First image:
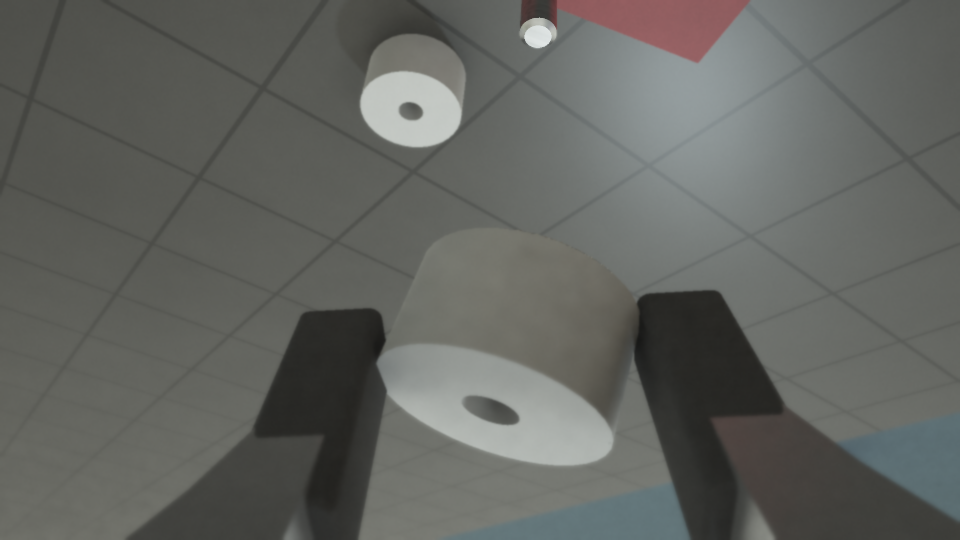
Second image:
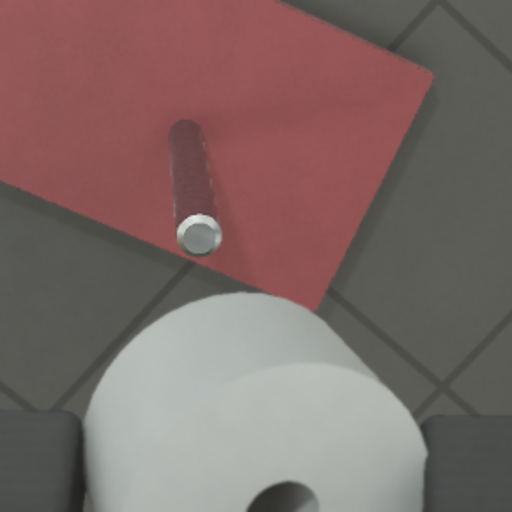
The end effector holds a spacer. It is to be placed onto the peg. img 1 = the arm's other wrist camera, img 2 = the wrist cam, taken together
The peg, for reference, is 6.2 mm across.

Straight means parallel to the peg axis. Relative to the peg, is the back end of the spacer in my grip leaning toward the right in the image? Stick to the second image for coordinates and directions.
Yes
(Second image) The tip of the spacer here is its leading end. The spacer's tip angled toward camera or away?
toward
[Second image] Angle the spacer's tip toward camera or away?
away
